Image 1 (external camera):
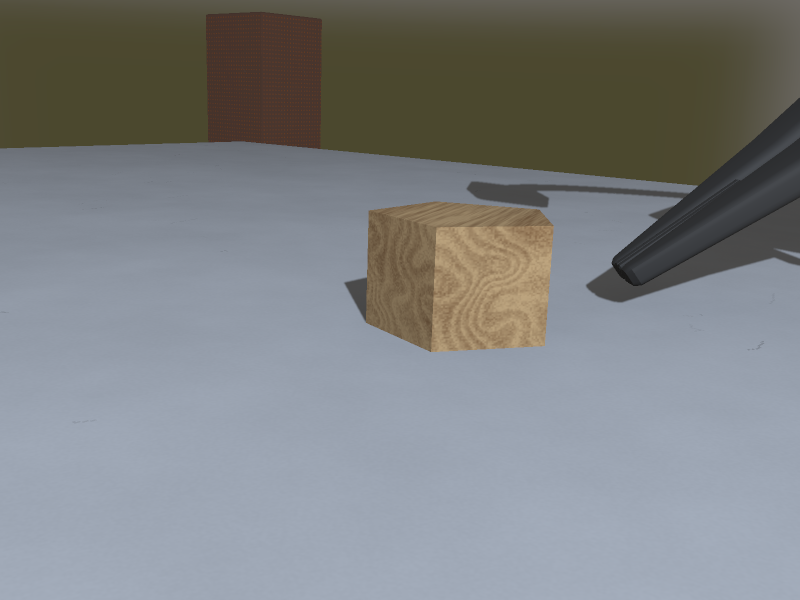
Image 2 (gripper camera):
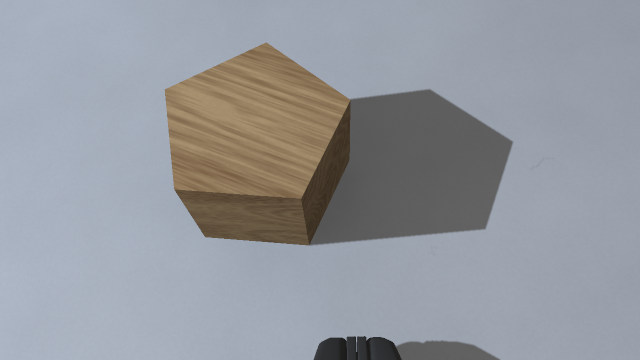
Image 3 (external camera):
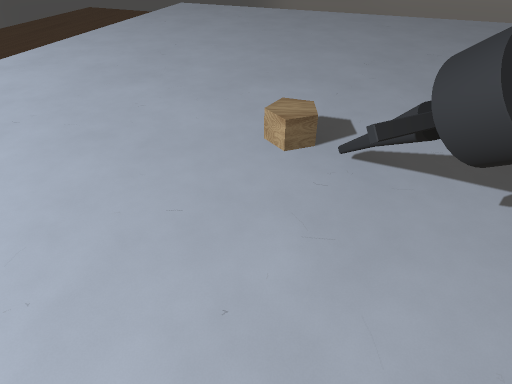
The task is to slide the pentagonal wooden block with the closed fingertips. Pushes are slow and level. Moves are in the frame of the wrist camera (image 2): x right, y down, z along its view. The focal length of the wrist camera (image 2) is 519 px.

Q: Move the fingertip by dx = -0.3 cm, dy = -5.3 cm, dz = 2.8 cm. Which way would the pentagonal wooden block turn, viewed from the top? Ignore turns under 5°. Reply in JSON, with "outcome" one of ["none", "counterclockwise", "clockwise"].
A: {"outcome": "counterclockwise"}

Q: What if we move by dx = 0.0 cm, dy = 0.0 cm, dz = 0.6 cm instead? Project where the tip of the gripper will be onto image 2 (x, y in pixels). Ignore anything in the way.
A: (354, 338)

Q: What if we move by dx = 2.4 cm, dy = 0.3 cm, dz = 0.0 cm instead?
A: (459, 358)
